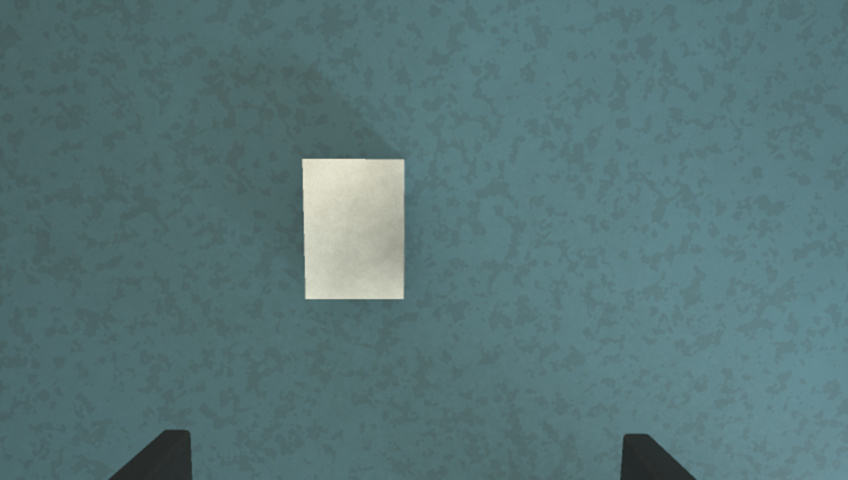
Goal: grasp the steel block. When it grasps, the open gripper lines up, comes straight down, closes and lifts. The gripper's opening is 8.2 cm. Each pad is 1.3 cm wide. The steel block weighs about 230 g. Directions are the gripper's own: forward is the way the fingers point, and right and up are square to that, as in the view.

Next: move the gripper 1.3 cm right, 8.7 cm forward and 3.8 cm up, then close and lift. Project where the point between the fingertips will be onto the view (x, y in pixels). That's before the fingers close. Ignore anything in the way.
[451, 220]

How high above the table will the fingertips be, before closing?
0.8 cm

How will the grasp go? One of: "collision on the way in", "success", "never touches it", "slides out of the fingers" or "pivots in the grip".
collision on the way in

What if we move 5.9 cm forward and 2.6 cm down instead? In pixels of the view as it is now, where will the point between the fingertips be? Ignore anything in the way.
[408, 438]

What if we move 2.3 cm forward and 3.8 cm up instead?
[411, 248]

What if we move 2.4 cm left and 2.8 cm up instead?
[278, 322]
